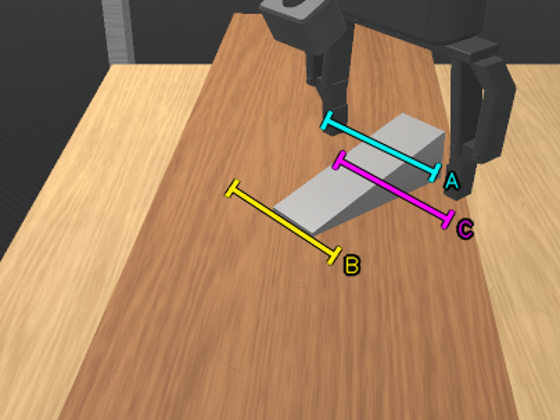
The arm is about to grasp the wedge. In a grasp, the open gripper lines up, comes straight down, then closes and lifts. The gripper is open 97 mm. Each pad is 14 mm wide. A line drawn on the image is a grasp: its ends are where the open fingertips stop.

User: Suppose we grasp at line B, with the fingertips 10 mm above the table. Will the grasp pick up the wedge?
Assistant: No
